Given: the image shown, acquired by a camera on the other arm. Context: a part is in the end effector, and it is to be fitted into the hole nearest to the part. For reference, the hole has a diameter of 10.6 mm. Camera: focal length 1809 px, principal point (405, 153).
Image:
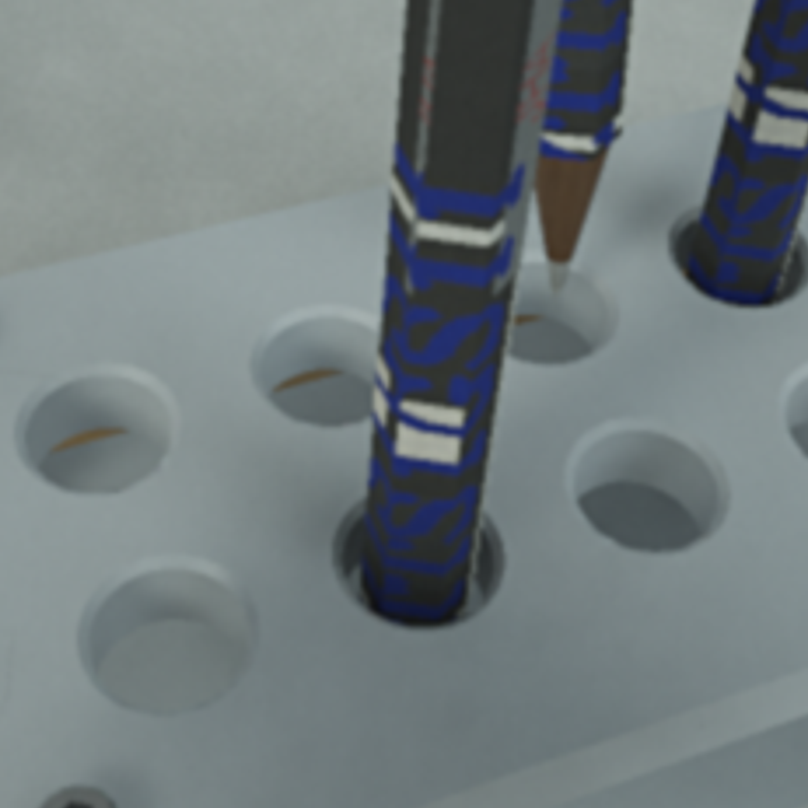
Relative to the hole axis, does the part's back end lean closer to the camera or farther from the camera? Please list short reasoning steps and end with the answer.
Leading end at (556, 291)
20 mm back along its center line: (571, 92)
If it were straight, that would be at (590, 104)
The difference has a component of 9.7 px farther from the camera
At about 9.31 px/mm, that's 9.7 / 9.31 = 1.0 mm
Its back end leans asin(1.0 / 20) = 3° that way, so its leading end points closer to the camera
=> Farther
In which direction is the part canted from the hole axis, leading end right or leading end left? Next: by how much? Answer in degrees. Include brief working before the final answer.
Leading end at (556, 291)
20 mm back along its center line: (571, 92)
If it were straight, that would be at (590, 104)
The difference has a component of 20.5 px left
At about 14.1 px/mm, that's 20.5 / 14.1 = 1.5 mm
Its back end leans asin(1.5 / 20) = 4° that way, so its leading end points right
=> 4° right
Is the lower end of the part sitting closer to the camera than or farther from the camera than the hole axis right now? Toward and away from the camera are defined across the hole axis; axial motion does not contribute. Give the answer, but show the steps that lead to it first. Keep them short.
Leading end at (556, 291), hole at (543, 306)
Gap along the axis ≈ 0.2 mm
Pushed straight in, it lands at (556, 293)
Its miss has a component of 15.5 px farther from the camera
Scale that way ≈ 9.49 px/mm
Offset = 15.5 / 9.49 = 1.6 mm
=> Farther
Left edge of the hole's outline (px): (476, 294)
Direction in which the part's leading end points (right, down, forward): [0.00, 0.76, 0.65]
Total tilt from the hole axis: 5°
